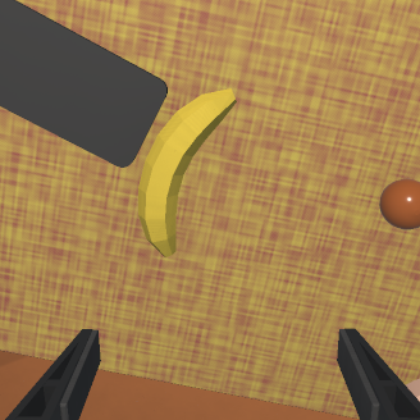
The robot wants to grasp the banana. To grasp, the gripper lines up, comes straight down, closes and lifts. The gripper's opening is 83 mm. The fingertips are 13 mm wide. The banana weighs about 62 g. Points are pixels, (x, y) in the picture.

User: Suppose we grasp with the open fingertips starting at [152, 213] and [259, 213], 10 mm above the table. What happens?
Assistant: A finger hits the banana on the way in.
